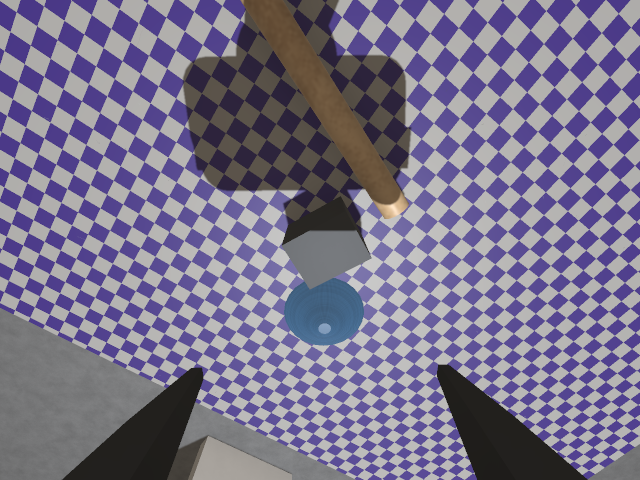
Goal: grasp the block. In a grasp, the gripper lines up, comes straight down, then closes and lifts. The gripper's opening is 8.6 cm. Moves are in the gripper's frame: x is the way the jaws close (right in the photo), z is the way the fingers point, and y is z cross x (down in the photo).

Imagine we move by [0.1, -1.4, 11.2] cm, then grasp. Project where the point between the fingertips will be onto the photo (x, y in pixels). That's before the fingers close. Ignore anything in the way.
[320, 235]

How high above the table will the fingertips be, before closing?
1.2 cm

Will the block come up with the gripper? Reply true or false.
true
